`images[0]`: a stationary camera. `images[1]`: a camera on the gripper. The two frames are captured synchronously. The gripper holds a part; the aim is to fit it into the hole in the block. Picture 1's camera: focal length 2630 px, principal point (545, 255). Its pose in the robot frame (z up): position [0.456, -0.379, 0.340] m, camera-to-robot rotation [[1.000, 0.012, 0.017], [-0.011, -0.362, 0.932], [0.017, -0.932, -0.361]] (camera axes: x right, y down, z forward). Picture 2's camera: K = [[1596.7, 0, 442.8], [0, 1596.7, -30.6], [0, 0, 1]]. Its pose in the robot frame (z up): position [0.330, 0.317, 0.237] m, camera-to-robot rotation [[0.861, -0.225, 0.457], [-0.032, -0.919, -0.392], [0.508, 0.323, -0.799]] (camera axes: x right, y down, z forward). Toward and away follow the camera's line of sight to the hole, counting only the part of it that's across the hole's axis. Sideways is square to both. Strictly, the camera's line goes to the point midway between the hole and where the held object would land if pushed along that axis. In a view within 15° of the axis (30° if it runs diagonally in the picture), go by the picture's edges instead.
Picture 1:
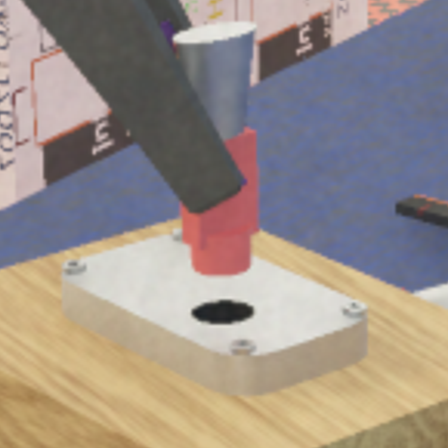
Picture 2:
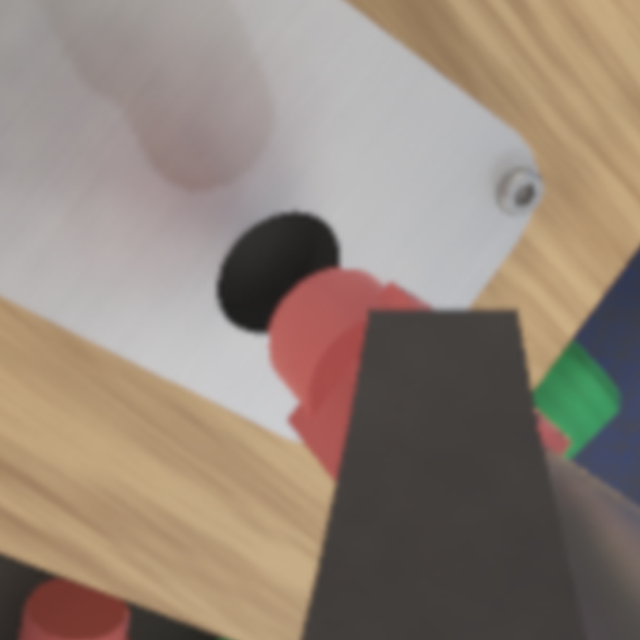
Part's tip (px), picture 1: (221, 266)
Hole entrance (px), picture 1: (223, 312)
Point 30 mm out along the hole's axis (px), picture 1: (219, 196)
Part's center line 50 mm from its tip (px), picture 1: (215, 68)
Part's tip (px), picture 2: (327, 326)
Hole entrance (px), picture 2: (279, 273)
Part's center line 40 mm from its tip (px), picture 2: (532, 554)
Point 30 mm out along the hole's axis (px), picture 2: (409, 417)
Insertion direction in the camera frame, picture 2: [-0.51, -0.32, 0.80]
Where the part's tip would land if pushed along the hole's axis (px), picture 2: (279, 273)
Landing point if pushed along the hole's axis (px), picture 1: (223, 312)
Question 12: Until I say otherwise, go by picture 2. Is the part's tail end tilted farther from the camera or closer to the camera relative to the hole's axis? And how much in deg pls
0°
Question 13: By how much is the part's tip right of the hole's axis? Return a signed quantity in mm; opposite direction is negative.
0.0
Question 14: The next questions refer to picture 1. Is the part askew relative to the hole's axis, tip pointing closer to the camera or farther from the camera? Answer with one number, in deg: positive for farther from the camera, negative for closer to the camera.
0
